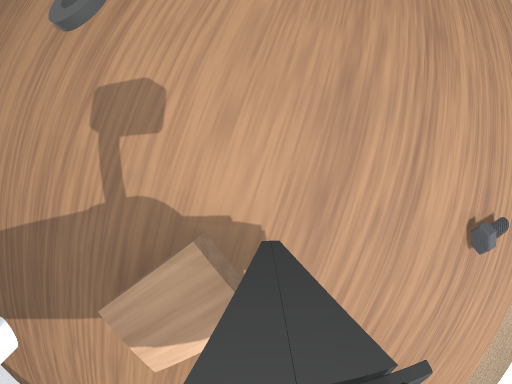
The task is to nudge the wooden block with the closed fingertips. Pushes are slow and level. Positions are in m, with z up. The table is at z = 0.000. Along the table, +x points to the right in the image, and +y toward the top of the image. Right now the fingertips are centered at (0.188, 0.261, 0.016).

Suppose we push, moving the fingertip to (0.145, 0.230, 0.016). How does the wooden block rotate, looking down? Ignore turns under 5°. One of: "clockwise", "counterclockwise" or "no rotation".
no rotation

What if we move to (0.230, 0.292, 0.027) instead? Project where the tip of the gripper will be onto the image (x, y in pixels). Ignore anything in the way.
(352, 186)
